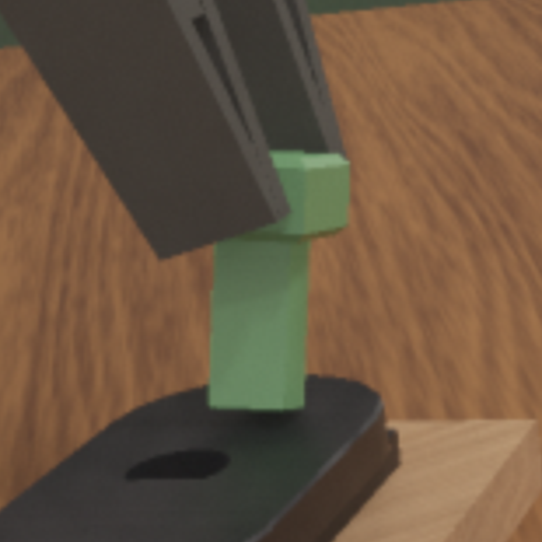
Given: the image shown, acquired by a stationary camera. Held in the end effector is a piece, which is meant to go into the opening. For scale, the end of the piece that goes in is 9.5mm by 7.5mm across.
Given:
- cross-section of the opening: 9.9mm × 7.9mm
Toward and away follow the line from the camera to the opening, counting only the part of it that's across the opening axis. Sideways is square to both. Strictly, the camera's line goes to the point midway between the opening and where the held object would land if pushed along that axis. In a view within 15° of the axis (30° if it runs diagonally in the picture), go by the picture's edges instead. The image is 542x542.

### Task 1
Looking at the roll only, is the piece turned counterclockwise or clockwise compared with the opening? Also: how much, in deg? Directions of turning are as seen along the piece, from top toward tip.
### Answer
counterclockwise, 2 deg

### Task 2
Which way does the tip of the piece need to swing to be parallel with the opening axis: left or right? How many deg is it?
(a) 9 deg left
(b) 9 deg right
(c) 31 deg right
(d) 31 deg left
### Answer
b

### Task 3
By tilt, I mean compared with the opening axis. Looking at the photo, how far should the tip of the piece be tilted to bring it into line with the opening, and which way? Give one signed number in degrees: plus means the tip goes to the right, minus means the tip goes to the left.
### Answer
9°

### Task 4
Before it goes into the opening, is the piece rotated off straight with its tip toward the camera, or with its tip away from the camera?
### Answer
It's rotated with its tip toward the camera.

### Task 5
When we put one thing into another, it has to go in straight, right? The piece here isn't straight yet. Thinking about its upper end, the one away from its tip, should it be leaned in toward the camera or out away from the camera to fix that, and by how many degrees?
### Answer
In toward the camera, 9 degrees.

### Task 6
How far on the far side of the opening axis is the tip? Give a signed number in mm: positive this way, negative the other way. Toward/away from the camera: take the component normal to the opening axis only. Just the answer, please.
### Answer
10.4

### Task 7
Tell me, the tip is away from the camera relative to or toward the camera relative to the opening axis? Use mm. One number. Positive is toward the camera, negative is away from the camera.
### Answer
-10.4
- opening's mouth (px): (177, 468)
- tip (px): (256, 406)
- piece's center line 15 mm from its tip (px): (261, 263)
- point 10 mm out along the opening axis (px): (164, 372)
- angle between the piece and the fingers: 24 deg
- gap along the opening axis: 1.6 mm
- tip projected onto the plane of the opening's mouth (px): (258, 420)
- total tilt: 13 deg
